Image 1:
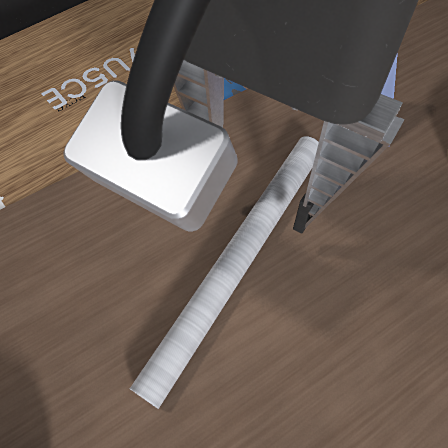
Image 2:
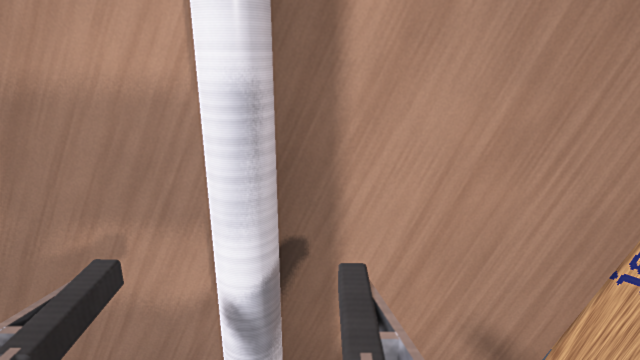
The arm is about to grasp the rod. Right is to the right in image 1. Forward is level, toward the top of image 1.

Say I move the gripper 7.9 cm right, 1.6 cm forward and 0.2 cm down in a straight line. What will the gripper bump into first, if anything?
Nothing
